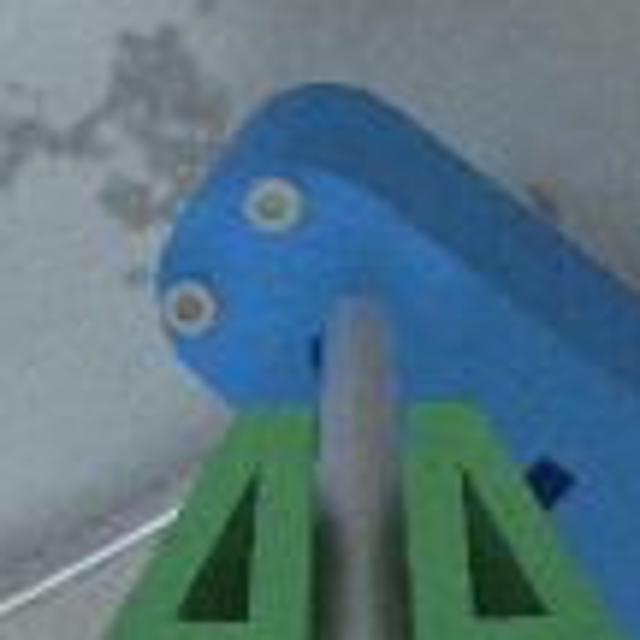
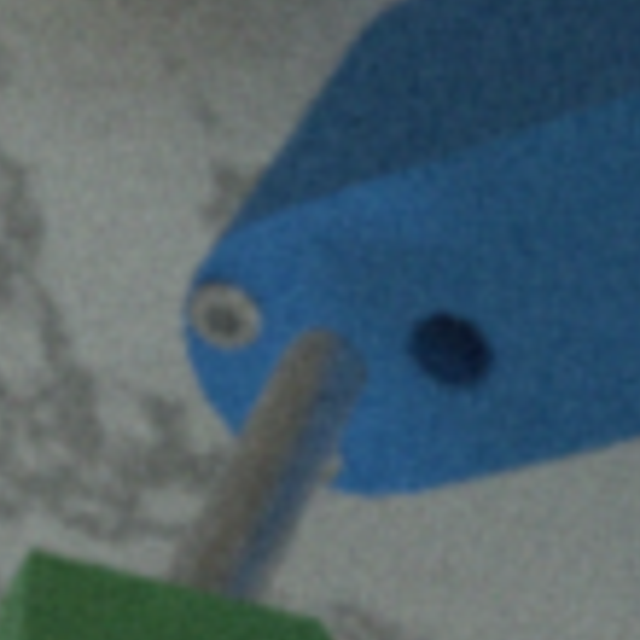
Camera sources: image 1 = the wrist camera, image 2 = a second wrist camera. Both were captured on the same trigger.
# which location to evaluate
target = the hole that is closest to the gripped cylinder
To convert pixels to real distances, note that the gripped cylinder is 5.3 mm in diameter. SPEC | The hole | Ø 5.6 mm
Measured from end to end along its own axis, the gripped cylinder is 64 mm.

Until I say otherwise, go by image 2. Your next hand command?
Swing the gripped cylinder's tail end 4.6° to the far side, pivoting on its tip. Shift the gripped cylinder 6.5 mm right and 2.6 mm to the far side. Then push it straight in.
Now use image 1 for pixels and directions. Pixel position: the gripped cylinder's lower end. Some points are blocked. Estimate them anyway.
[358, 323]
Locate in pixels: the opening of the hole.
[341, 357]
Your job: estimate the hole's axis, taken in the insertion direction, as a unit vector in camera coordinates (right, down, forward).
[0.11, -0.09, 0.99]
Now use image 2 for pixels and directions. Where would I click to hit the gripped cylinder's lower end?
[327, 361]
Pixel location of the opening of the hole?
[447, 353]
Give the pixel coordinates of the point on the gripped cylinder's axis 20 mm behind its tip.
[231, 554]
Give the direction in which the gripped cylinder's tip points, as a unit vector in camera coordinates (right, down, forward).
[0.36, -0.33, 0.87]
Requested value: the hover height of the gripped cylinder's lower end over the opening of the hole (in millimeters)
9.4 mm
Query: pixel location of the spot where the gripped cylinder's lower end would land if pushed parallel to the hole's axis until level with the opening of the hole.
[372, 280]
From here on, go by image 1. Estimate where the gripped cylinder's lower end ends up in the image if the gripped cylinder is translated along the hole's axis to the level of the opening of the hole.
[366, 285]
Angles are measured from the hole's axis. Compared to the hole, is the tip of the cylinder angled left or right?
Left.
